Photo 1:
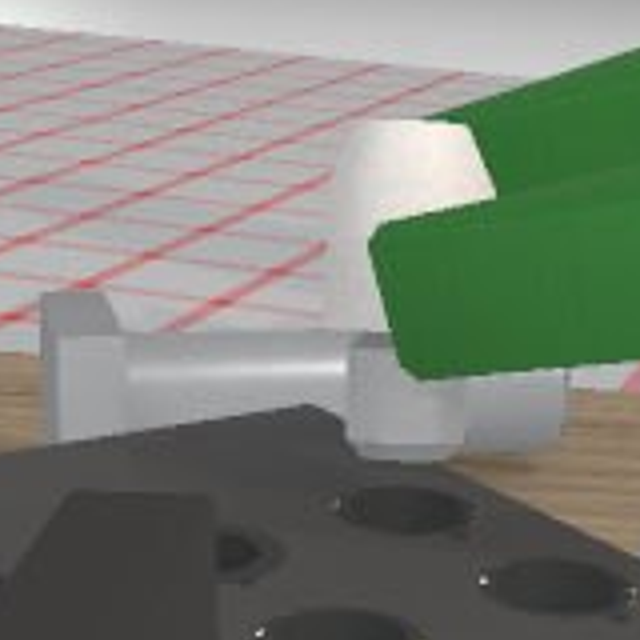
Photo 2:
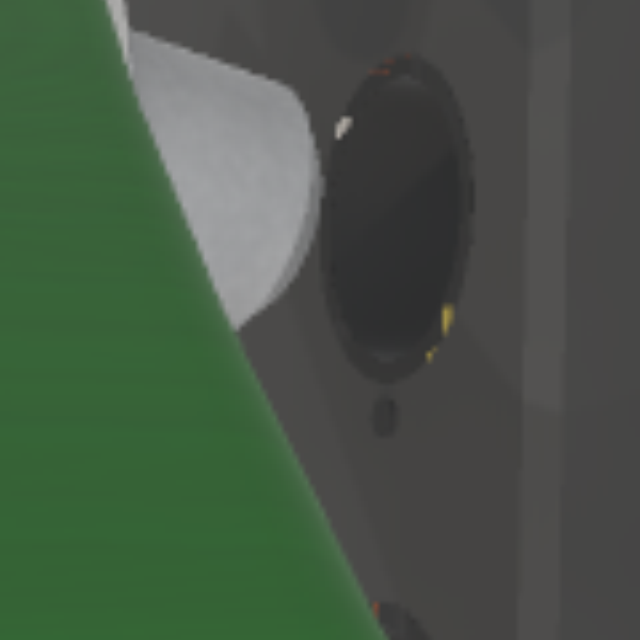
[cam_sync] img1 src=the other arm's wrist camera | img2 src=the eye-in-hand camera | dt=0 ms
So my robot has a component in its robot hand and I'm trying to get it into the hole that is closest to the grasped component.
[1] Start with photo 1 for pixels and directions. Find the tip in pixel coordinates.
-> (404, 457)

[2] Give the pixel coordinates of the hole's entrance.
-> (406, 510)

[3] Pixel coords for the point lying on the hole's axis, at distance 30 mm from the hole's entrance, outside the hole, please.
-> (417, 246)

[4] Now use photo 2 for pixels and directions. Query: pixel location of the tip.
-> (266, 222)

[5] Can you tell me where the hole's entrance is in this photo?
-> (393, 218)

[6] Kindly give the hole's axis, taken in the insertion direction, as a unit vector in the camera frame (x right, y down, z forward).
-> [0.93, 0.08, 0.37]

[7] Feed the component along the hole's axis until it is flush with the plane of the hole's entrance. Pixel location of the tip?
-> (384, 231)

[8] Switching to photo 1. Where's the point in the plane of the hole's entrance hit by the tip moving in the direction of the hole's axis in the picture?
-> (402, 512)

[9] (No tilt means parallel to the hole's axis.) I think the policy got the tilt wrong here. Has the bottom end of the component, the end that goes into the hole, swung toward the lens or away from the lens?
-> toward

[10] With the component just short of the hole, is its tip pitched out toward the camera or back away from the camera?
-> Out toward the camera

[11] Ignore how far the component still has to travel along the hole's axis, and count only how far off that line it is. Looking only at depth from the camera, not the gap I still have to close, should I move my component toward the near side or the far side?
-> Toward the far side.

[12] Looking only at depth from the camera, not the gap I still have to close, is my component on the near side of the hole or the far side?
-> It's on the near side.

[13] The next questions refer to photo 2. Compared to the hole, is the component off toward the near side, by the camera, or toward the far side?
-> Toward the far side, 0.9 mm.

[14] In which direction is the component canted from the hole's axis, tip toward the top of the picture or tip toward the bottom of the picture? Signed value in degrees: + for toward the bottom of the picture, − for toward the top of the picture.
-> 12

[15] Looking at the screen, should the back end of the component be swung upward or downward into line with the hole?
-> downward

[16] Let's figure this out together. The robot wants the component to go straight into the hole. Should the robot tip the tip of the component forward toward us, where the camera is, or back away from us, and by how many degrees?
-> Forward toward us, 6 degrees.

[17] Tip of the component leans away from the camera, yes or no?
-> Yes
